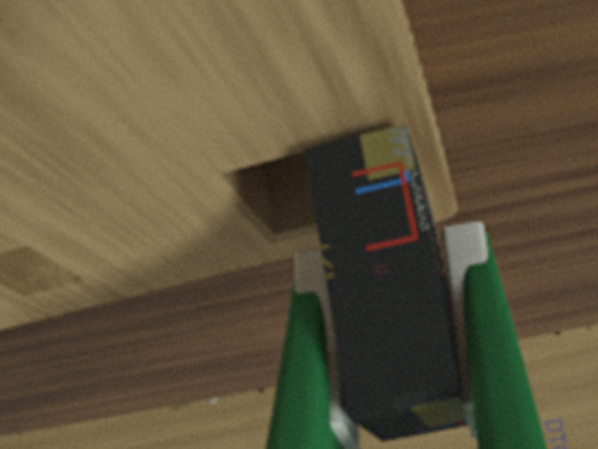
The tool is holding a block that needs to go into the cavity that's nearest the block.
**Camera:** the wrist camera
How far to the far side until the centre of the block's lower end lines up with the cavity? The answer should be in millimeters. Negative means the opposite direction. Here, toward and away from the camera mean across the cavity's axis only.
10

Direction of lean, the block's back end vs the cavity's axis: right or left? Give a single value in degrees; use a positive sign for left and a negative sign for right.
1

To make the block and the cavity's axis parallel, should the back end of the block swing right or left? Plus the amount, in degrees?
Right, 1 deg

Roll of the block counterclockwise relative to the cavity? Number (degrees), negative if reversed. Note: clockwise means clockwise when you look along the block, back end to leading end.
0

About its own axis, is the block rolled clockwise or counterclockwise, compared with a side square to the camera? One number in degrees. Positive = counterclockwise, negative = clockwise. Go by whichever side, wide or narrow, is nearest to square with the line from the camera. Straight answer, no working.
6

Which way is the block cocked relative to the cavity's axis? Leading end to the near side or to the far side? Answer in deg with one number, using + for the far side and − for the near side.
1
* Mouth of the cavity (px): x=304, y=197
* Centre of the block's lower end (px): x=371, y=173
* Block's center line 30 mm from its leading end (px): x=409, y=380
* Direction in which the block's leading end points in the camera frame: [-0.13, -0.95, 0.28]
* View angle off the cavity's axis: 67 deg
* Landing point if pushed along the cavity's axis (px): x=368, y=158
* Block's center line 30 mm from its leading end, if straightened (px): x=413, y=380
